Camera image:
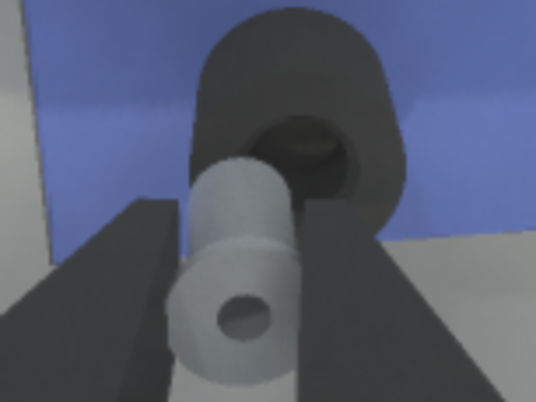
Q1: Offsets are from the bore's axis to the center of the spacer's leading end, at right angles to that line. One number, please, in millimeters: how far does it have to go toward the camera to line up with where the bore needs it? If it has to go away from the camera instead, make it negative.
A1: +0.8 mm

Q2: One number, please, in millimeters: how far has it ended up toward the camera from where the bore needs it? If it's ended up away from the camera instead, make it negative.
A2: -0.8 mm

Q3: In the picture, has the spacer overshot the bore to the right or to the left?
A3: It has overshot to the left.

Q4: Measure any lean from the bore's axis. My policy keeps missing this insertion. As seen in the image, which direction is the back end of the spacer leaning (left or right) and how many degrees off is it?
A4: Right, 2.2 degrees

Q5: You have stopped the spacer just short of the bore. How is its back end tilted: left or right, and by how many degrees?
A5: Right, 2.2°

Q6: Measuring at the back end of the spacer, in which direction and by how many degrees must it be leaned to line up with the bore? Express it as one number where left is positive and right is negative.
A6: +2.2°
